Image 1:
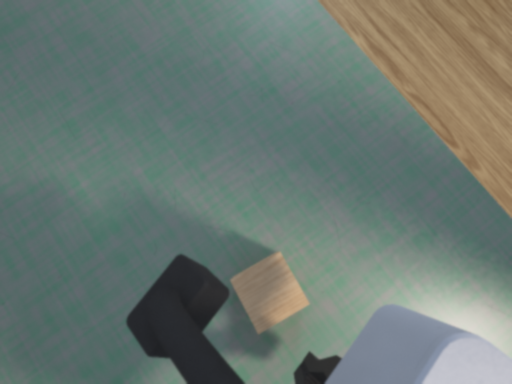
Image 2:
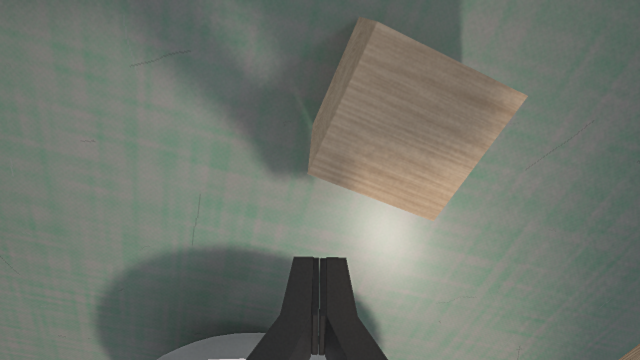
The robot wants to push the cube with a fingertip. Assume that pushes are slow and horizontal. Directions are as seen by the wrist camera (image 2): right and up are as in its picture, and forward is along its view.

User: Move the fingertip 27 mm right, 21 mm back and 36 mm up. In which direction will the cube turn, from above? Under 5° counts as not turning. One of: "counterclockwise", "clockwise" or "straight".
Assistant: counterclockwise
